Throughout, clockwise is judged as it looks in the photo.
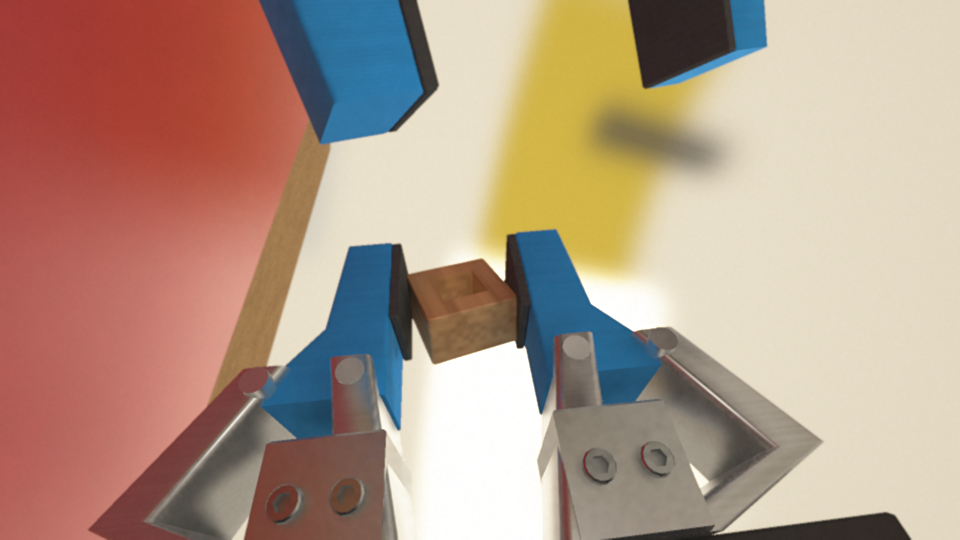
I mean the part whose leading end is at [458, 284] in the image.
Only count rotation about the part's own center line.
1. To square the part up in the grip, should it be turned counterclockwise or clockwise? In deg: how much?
Clockwise, 17°
